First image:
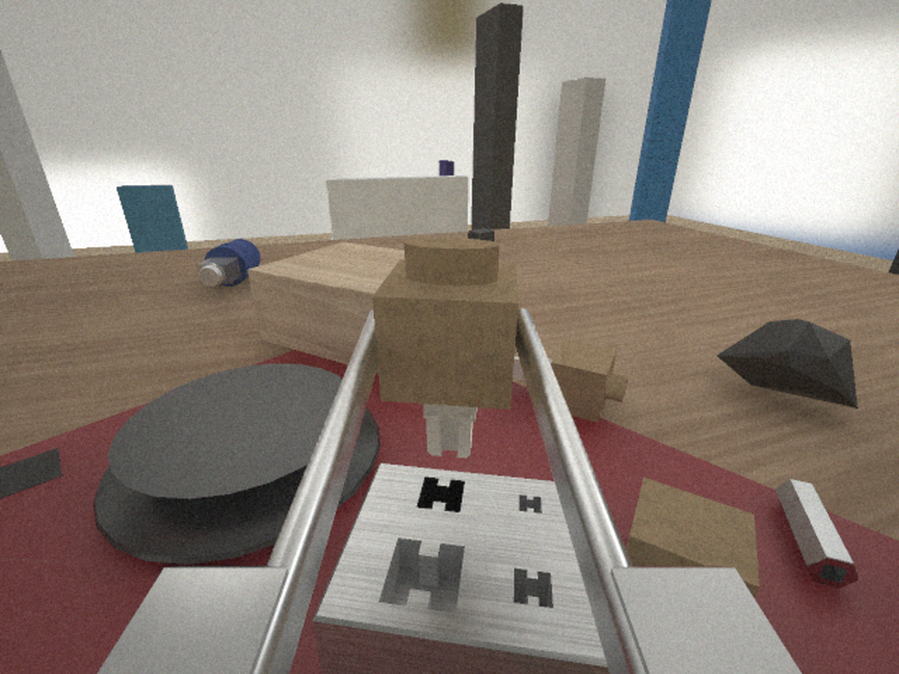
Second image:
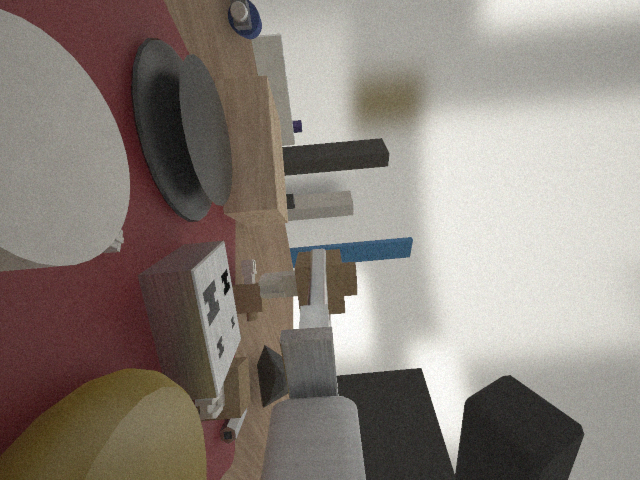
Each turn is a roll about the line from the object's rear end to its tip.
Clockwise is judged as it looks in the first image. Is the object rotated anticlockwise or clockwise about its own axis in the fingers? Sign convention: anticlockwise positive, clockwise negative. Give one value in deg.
-7
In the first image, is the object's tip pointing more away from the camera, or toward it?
away
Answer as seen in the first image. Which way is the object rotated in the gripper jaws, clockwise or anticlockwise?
clockwise
